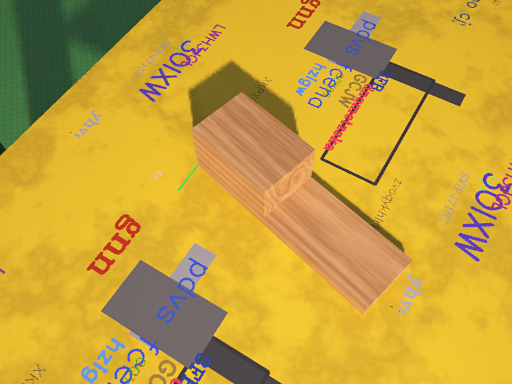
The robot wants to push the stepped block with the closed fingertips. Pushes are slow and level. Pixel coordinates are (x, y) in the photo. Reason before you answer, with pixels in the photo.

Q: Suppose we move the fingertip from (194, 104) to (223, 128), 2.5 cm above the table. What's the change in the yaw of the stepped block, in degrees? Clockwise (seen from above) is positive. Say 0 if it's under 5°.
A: Center of mass: (271, 177)
The line of the push goes through the center of mass.
That leaves almost no lever to turn it.
Answer: 0
